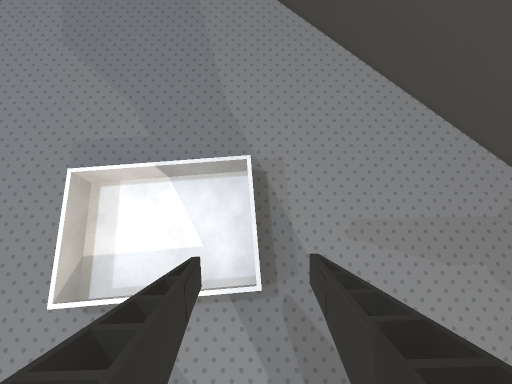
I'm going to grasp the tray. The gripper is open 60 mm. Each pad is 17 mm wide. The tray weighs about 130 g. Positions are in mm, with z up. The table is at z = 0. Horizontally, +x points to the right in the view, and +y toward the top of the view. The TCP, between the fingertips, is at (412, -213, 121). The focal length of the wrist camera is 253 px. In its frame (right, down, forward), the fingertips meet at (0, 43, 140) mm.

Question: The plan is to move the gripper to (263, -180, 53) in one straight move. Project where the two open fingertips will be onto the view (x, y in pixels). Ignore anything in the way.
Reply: (44, 231) and (115, 229)

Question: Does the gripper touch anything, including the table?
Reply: No.

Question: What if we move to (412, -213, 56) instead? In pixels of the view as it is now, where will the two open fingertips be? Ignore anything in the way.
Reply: (217, 271) and (292, 268)

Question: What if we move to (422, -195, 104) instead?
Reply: (224, 242) and (318, 240)

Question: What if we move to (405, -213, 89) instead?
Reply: (200, 271) and (289, 268)
